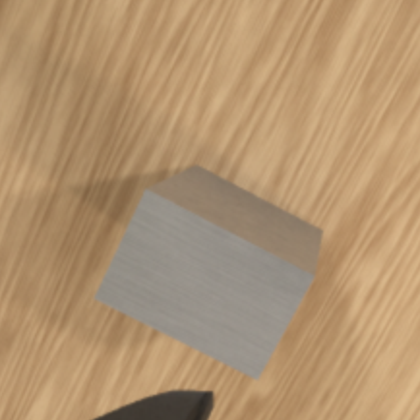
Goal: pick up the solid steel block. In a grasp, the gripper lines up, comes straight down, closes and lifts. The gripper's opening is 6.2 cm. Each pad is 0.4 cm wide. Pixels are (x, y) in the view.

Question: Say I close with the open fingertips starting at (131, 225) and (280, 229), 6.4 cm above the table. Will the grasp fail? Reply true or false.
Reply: true
